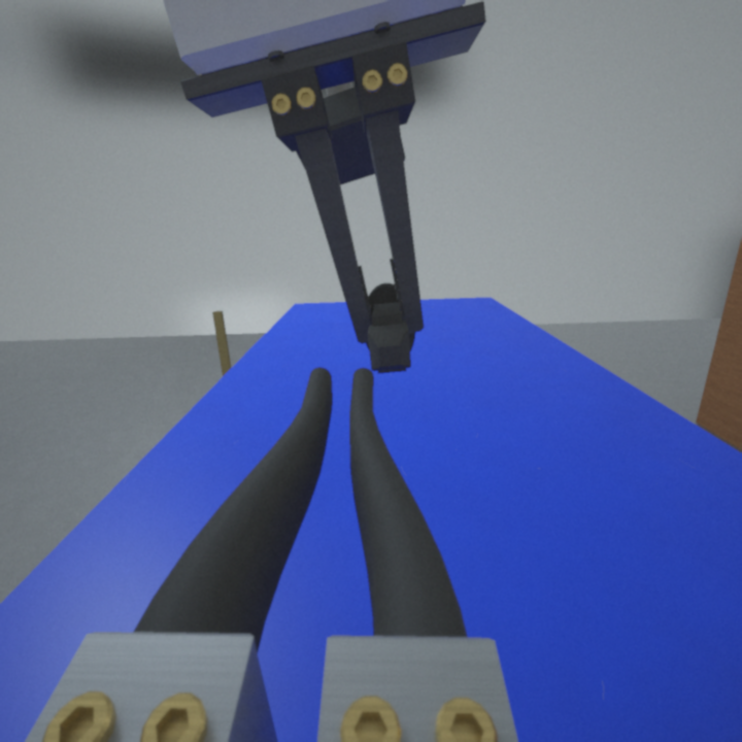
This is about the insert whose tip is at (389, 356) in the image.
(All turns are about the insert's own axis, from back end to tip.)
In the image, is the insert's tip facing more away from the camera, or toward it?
Toward
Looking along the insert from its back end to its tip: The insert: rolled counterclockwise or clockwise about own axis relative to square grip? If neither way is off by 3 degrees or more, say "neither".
Counterclockwise
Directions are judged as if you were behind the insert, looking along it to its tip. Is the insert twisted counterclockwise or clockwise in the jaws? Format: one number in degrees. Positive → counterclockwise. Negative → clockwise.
6.5
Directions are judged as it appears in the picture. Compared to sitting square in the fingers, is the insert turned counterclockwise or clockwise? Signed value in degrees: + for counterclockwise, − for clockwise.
-6.5
